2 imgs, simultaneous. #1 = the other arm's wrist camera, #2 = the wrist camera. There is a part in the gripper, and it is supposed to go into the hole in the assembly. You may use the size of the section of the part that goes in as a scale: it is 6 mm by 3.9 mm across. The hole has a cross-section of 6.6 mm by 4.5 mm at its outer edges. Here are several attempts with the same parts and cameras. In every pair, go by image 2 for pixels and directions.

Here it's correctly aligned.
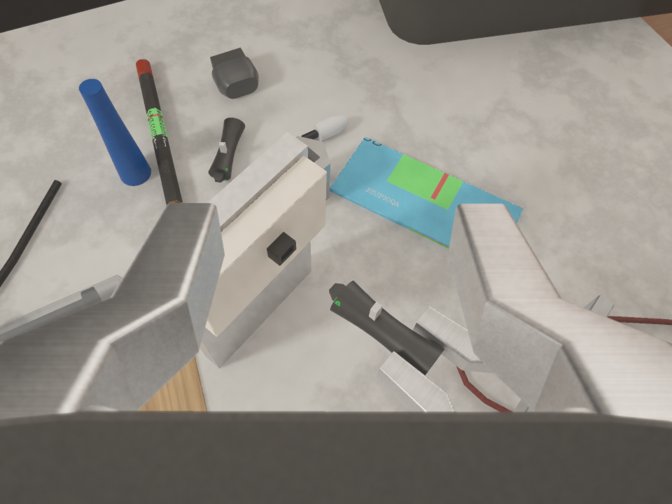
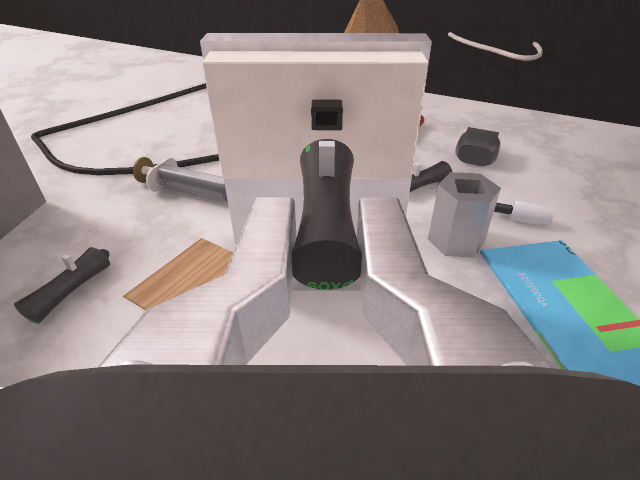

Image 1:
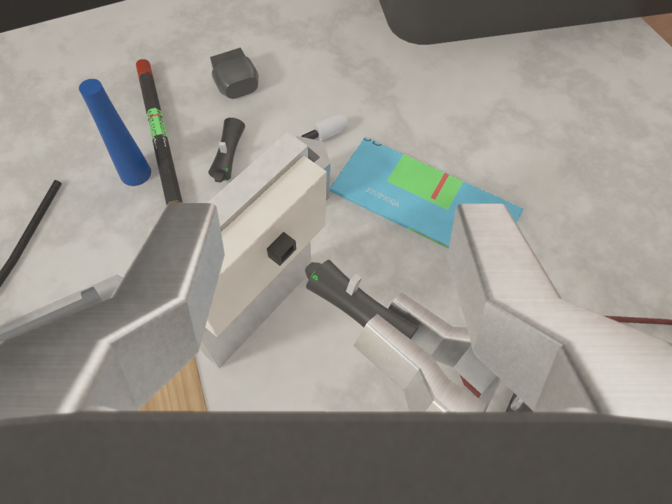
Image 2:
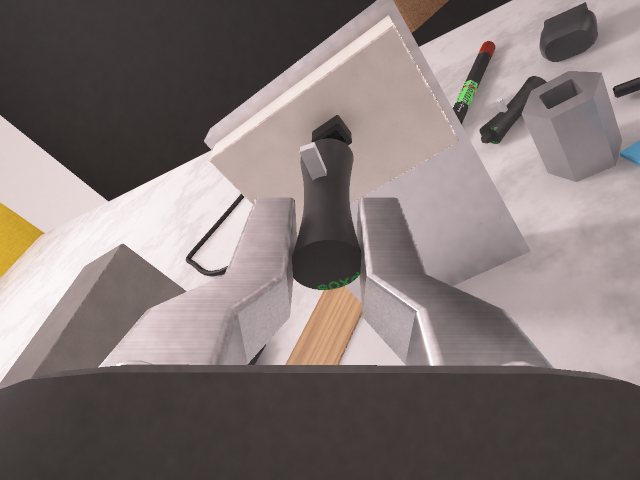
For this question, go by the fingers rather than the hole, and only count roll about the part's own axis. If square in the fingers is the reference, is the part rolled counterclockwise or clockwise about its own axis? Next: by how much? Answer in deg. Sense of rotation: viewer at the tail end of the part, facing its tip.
Counterclockwise, 21°

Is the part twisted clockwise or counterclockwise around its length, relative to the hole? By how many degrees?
Clockwise, 15°

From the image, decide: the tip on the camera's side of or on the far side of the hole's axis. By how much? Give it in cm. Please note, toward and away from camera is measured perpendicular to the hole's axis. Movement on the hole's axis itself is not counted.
Camera's side, 0.20 cm

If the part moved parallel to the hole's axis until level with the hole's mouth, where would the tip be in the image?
[326, 135]

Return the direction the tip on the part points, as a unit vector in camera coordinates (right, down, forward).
[0.00, -0.63, 0.78]

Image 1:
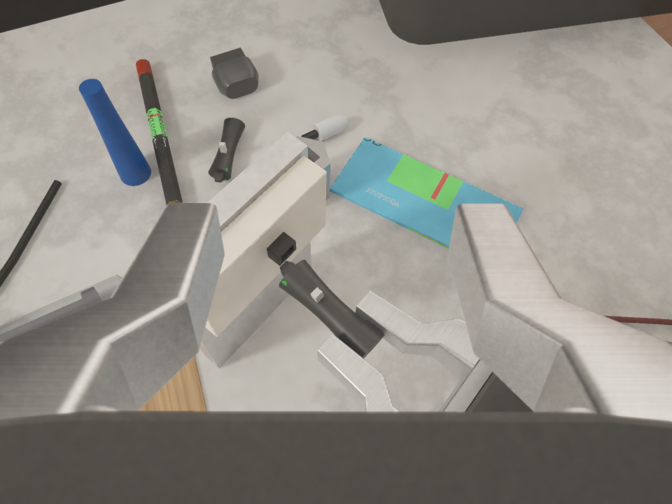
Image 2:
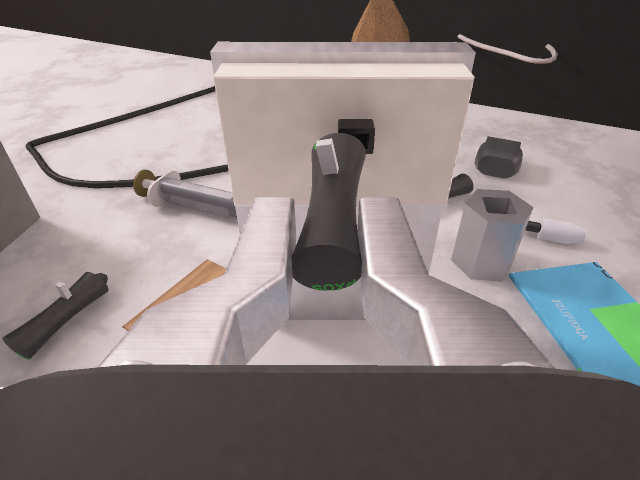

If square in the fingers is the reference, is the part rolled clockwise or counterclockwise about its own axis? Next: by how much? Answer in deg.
Counterclockwise, 12°

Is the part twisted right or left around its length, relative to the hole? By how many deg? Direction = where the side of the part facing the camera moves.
Left, 12°

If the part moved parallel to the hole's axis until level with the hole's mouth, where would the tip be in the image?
[339, 141]

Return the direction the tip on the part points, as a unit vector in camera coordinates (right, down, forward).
[0.08, -0.68, 0.73]

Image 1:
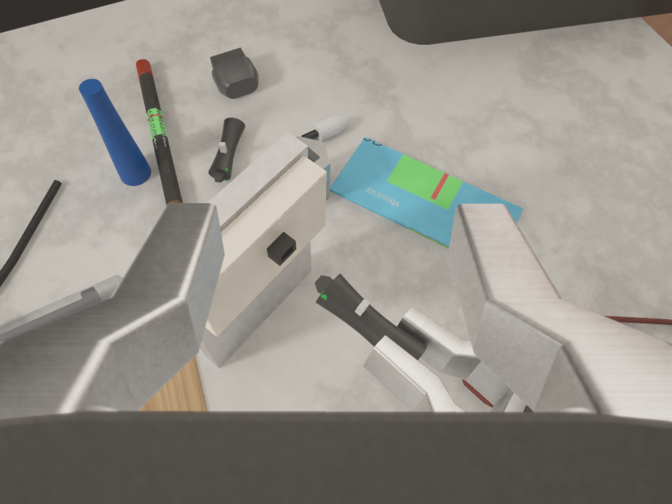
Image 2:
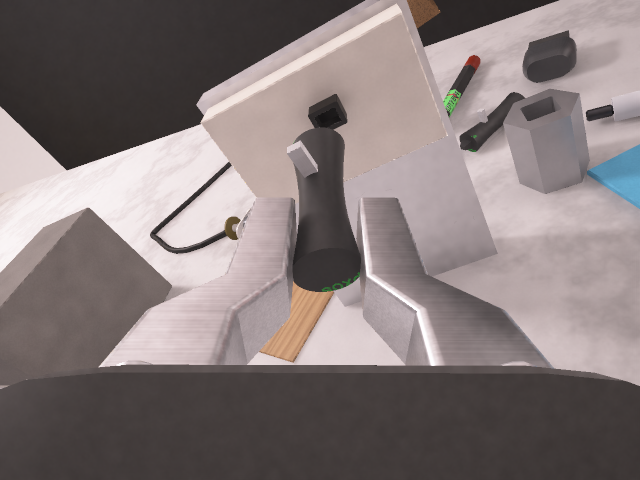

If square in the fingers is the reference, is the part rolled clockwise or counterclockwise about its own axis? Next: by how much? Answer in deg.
Counterclockwise, 28°

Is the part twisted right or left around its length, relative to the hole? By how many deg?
Left, 1°

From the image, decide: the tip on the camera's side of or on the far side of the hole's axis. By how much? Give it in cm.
Camera's side, 0.15 cm

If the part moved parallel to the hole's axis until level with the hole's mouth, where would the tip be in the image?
[318, 113]

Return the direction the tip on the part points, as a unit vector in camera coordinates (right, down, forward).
[-0.06, -0.71, 0.70]

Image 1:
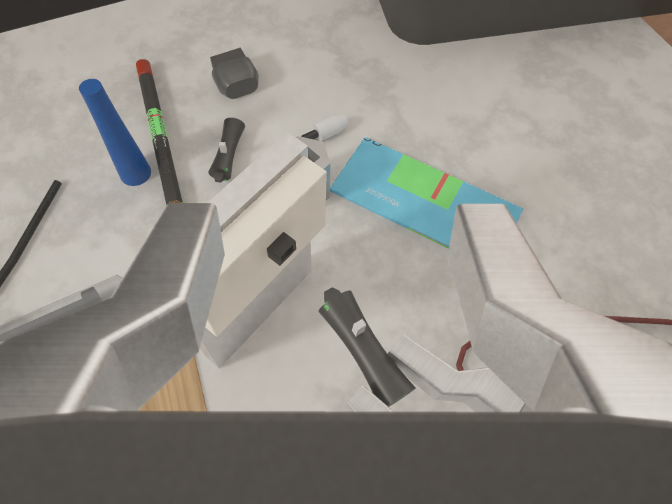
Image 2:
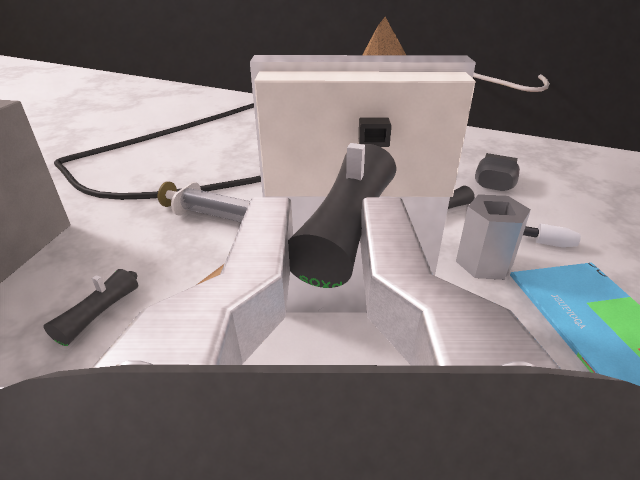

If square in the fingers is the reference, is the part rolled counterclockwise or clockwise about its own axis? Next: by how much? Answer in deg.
0°

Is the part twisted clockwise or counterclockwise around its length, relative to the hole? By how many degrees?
0°

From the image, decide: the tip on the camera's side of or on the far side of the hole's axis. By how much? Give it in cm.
Camera's side, 0.28 cm

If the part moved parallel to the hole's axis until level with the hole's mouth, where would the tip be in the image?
[367, 128]

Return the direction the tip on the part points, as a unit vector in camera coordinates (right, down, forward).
[0.32, -0.57, 0.76]
